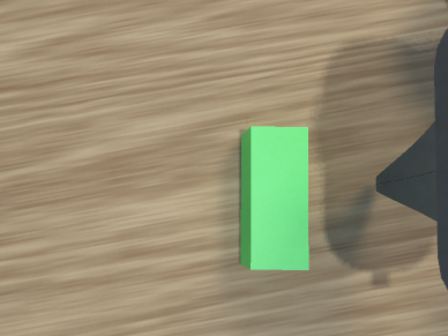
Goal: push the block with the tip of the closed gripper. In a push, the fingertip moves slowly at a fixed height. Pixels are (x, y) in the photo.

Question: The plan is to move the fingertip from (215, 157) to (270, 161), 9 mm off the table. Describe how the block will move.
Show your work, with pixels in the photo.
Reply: In the photo, it goes mostly right.
The center of mass is at (272, 198).
The push's line passes above the center of mass.
Pushing right, above the center of mass, turns it clockwise.
Answer: It slides, and turns clockwise by about 20° (seen from above).
